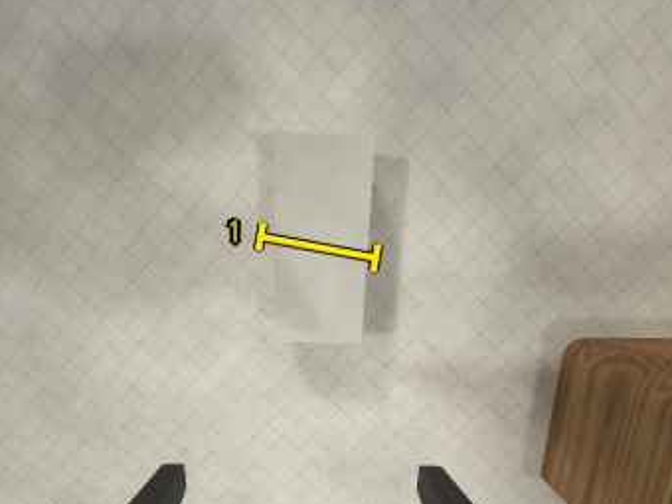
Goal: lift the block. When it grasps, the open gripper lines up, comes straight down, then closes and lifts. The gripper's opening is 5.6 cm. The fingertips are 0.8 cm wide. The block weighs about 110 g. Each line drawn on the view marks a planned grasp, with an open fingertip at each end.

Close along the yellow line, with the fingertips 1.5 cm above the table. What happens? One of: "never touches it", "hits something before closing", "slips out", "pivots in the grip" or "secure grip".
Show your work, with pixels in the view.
Open fingertips: (260, 236) and (375, 257)
Way in: clear.
The fingers overlap it by 2.2 cm from their tips.
Width at the pads: 4.1 cm
Once gripped, the pads press on it about 10° from head-on.
Weight: about 110 g
Center of mass: (319, 243), 0.2 cm horizontally from the middle of where it's gripped
The pads can hold that.
Answer: secure grip
